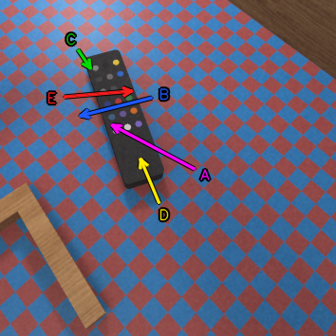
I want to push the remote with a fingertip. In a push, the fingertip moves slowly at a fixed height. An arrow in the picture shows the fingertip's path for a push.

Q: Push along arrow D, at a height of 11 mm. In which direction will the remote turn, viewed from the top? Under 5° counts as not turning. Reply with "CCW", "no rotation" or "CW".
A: no rotation
